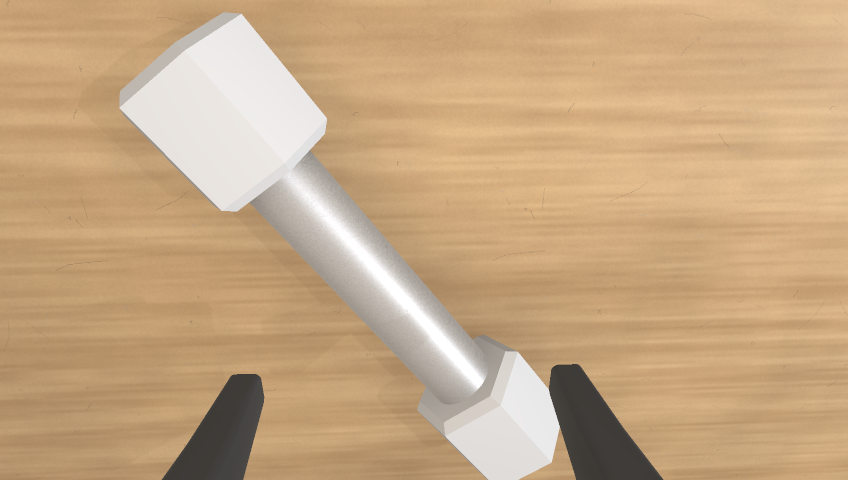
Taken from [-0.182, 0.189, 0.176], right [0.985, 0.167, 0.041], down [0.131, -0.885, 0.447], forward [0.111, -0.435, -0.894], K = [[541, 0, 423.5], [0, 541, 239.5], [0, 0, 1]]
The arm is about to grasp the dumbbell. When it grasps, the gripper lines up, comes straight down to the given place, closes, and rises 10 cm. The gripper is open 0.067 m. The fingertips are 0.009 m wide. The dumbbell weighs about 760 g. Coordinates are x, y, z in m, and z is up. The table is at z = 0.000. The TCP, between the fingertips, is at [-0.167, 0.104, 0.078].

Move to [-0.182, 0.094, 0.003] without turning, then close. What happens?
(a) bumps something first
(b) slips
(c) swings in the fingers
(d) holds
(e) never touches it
b

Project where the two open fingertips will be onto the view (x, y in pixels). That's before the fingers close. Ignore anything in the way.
[264, 260] and [450, 255]

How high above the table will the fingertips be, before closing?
0.003 m

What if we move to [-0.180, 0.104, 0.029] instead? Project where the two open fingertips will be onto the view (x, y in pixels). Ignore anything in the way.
[255, 274] and [471, 269]

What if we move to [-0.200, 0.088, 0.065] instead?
[140, 386] and [399, 378]

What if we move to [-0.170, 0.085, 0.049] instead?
[271, 367] and [498, 361]

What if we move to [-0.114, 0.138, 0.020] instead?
[481, 192] and [693, 188]

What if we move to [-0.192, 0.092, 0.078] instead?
[149, 414] and [434, 405]

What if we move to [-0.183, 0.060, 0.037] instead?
[236, 396] and [438, 390]
